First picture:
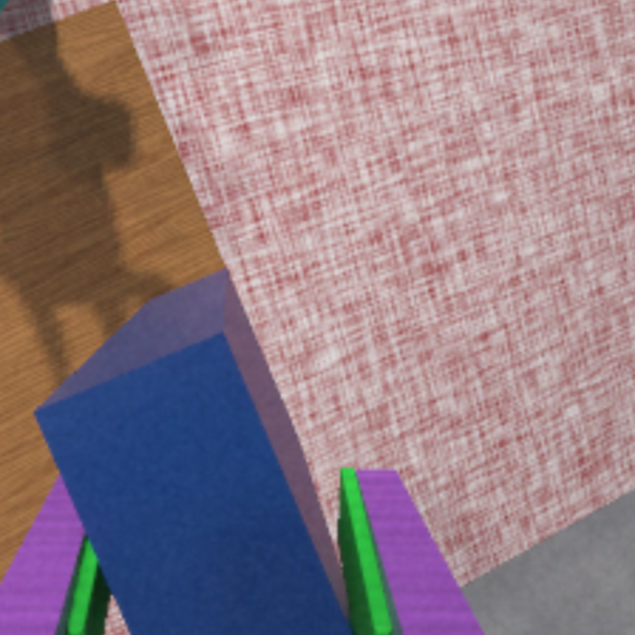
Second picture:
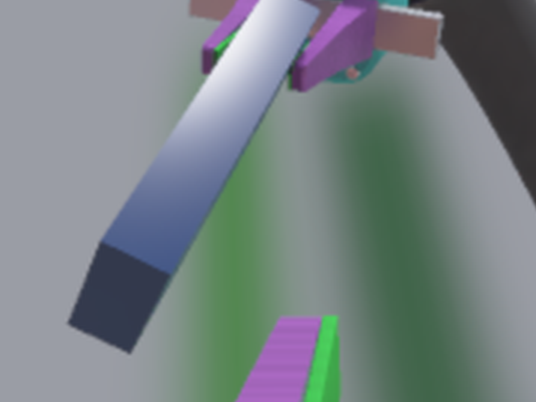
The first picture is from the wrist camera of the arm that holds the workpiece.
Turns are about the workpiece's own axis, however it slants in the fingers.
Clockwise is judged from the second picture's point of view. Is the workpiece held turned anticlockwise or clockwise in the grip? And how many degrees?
clockwise, 23.0 degrees
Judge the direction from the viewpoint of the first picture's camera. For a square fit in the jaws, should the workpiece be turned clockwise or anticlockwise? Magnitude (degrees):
clockwise, 23.0 degrees
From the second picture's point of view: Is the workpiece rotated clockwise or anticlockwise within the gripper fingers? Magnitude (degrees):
clockwise, 23.0 degrees
